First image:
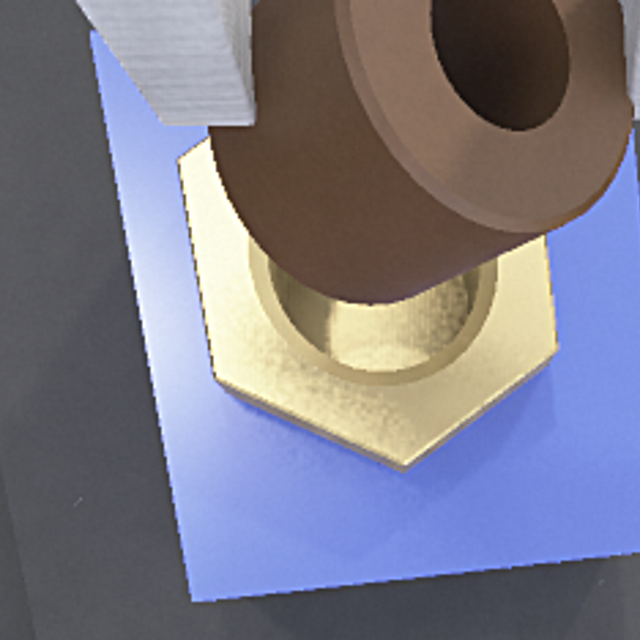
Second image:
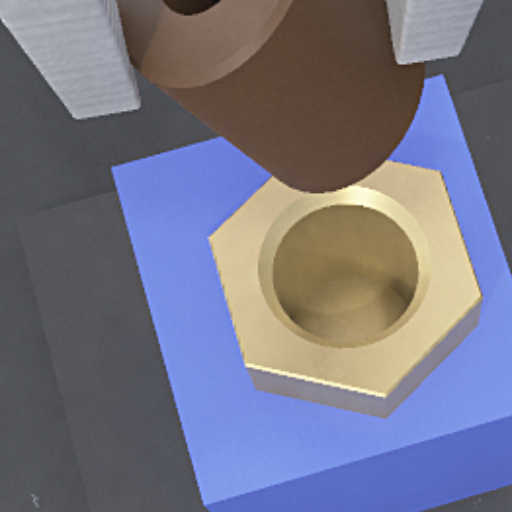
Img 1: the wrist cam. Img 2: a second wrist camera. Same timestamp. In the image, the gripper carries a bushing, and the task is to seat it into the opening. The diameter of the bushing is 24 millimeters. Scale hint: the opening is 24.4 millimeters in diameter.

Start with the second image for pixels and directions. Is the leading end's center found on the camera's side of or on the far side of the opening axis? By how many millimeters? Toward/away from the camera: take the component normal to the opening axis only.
1 mm to the far side
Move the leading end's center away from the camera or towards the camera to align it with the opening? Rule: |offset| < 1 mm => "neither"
Towards
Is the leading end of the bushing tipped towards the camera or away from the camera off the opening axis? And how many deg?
4 deg away
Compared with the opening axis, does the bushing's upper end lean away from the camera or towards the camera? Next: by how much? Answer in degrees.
4 deg towards
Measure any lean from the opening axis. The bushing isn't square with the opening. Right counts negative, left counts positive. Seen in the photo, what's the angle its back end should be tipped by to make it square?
-26°
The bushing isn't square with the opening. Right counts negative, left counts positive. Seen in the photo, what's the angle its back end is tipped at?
26°
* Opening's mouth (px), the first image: (374, 257)
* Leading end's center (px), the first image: (348, 155)
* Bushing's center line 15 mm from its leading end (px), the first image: (432, 93)
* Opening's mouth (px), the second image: (344, 265)
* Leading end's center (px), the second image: (334, 92)
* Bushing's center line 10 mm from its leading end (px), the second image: (289, 45)
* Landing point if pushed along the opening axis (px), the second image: (352, 257)
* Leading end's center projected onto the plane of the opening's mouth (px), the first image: (362, 267)
